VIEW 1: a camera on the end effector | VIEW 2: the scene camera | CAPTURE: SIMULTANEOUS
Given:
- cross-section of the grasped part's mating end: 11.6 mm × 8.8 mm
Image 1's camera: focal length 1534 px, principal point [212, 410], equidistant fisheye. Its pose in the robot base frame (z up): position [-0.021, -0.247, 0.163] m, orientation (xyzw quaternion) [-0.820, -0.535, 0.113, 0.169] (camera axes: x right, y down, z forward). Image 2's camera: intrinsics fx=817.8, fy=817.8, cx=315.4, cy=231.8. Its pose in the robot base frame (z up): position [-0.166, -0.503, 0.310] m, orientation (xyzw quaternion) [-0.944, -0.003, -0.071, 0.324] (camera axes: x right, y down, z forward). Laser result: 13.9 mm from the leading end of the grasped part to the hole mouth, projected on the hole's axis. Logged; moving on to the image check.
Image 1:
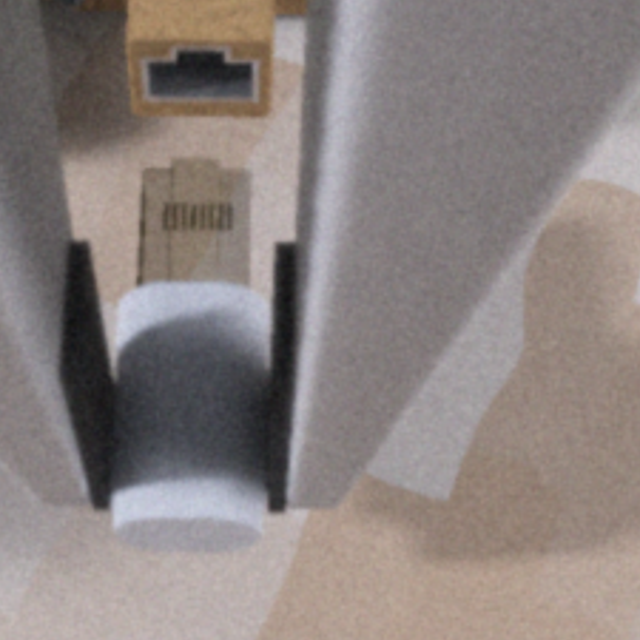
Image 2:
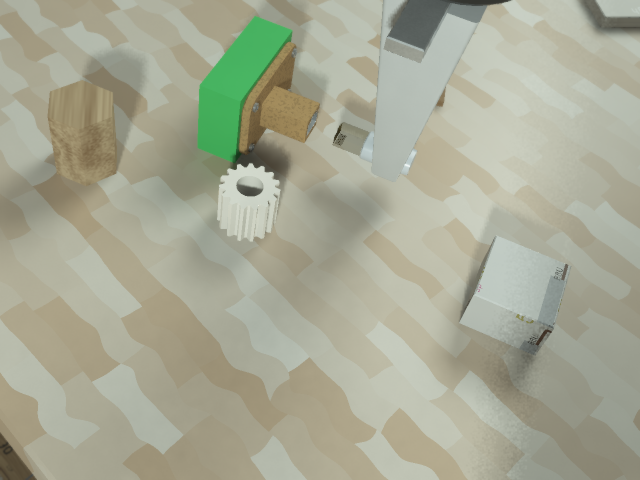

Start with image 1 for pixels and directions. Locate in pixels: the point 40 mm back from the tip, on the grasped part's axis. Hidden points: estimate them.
[187, 533]
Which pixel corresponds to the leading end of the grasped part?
[197, 183]
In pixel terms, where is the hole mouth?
[200, 79]
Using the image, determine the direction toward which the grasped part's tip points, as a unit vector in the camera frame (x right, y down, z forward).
[0.02, -0.92, 0.40]
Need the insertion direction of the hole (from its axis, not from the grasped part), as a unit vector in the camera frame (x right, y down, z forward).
[0.02, -0.92, 0.40]
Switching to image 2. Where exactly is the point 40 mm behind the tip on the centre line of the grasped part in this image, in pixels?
[411, 162]
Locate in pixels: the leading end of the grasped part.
[337, 133]
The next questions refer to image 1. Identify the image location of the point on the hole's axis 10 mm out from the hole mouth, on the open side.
[198, 153]
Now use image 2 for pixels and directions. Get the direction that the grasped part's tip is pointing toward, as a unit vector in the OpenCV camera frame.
[-0.91, -0.38, 0.14]
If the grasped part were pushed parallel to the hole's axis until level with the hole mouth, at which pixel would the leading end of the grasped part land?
[312, 123]
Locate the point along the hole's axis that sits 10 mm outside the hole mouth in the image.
[330, 130]
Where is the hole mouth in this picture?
[312, 123]
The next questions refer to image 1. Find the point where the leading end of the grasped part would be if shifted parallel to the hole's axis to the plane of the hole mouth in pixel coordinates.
[200, 80]
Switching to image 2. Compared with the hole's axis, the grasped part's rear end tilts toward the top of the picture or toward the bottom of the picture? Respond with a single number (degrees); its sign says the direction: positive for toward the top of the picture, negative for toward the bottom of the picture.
0
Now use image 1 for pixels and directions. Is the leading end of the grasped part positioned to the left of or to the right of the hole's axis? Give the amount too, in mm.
0 mm
